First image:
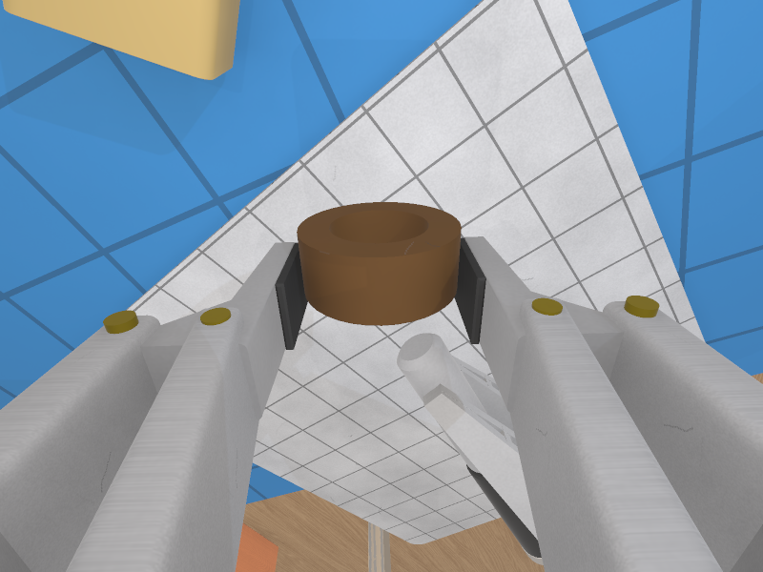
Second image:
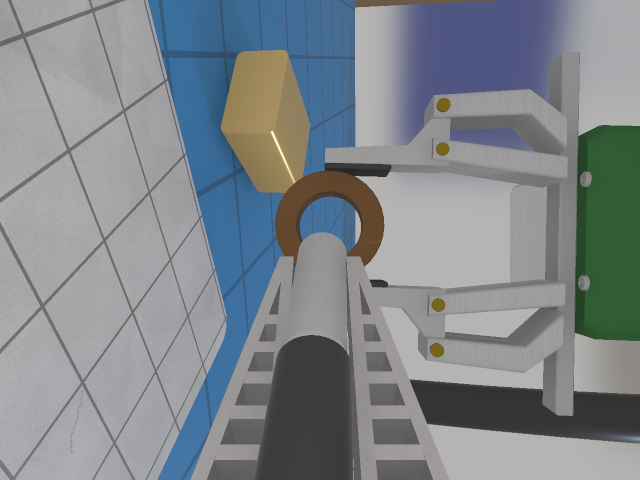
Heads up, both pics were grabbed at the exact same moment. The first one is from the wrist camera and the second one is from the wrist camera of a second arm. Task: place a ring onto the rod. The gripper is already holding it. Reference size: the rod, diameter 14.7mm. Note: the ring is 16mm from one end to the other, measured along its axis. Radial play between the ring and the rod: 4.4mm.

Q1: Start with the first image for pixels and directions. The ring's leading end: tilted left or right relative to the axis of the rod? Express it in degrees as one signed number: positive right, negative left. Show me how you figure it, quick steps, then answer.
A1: Leading end at (380, 284)
10 mm back along its center line: (379, 248)
If it were straight, that would be at (360, 253)
The difference has a component of 18.7 px right
At about 4.06 px/mm, that's 18.7 / 4.06 = 4.6 mm
Its back end leans asin(4.6 / 10) = 27° that way, so its leading end points left
=> -27
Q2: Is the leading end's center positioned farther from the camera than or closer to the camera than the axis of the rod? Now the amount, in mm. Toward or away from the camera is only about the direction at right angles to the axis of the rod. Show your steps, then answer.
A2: The first image: leading end at (380, 284), rod at (415, 346)
The second image: leading end at (329, 224), rod at (322, 250)
Let g be the gap along the axis, d the offset away from the first image's camera, and s the offset to the right in the first image
s ≈ 1.2 mm
In the first image it looks 18.0 mm out along the axis: 0.83 g + 0.55 d = 18.0
In the second image it looks 1.6 mm across the axis (right is positive): -0.98 d - 0.19 s = 1.6
Solving: g = 22.9 mm, d = -1.9 mm
=> 1.9 mm closer
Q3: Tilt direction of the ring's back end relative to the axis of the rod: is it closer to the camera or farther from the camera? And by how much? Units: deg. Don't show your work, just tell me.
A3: 8 degrees closer
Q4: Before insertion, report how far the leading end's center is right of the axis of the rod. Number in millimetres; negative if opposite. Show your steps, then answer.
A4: Leading end at (380, 284), rod at (415, 346)
Gap along the axis ≈ 22.9 mm
Pushed straight on, it lands at (421, 347)
Its miss has a component of 4.1 px right
Scale that way ≈ 3.54 px/mm
Offset = 4.1 / 3.54 = 1.2 mm
=> 1.2
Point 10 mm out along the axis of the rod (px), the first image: (399, 320)
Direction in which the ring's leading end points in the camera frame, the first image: [0.03, 0.88, 0.47]
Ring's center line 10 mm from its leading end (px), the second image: (330, 226)
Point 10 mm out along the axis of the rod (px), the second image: (323, 236)
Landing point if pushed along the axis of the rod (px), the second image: (327, 255)
